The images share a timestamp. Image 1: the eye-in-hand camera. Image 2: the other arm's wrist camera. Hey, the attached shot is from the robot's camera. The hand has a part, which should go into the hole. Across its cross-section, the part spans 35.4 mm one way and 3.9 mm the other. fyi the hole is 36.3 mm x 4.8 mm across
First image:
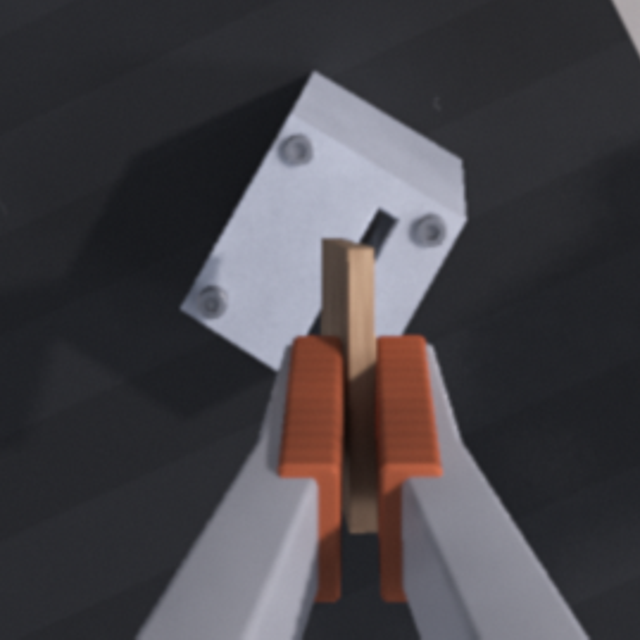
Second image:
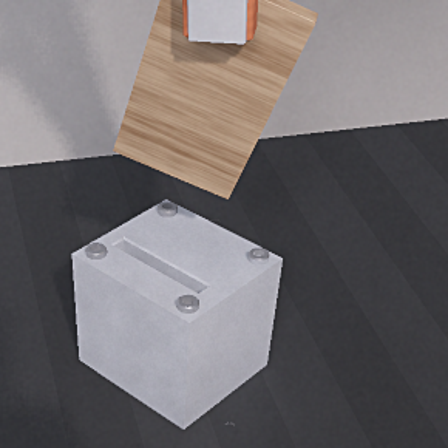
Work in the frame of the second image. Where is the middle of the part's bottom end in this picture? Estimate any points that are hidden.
(172, 171)

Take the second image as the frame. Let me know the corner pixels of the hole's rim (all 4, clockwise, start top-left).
(113, 244), (123, 238), (208, 284), (198, 291)

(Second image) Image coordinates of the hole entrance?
(159, 264)

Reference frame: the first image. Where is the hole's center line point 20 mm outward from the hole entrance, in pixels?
(338, 327)

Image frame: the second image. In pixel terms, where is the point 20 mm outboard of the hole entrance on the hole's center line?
(160, 207)

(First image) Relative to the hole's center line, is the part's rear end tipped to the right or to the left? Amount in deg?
Right, 6 deg

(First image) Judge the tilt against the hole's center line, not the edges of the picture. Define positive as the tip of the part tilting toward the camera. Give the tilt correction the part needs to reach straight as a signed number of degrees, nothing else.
20

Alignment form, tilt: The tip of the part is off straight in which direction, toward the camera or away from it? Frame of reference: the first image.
The tip is off straight by 20° away from the camera.

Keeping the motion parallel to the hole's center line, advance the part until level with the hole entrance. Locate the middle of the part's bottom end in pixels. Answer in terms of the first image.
(345, 271)

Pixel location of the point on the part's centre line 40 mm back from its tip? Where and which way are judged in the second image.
(220, 51)

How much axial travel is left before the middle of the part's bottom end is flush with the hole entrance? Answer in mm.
31.9 mm

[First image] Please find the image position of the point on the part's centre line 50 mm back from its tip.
(357, 376)

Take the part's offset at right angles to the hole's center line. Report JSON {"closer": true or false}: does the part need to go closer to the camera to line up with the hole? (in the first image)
{"closer": false}

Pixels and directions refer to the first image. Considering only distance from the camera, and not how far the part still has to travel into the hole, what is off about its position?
It is too close to the camera

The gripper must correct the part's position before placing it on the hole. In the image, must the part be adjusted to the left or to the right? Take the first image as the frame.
To the right

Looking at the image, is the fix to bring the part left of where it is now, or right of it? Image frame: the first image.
The fix is to bring it right.

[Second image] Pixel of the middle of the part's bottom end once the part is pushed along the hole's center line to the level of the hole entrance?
(169, 265)

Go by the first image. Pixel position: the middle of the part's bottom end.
(331, 338)

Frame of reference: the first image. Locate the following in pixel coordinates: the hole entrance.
(346, 286)

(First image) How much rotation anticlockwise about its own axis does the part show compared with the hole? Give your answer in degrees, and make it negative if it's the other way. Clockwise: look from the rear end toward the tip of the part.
30

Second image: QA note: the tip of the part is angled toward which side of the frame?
Left
